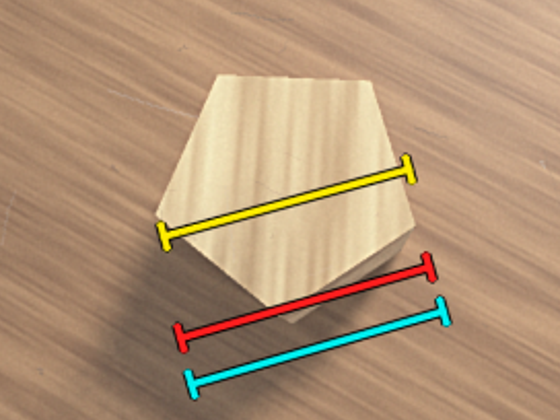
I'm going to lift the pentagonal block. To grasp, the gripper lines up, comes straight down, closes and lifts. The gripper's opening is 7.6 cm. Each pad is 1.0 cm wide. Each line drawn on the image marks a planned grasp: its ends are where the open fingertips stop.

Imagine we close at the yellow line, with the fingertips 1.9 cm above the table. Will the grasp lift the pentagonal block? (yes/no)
yes
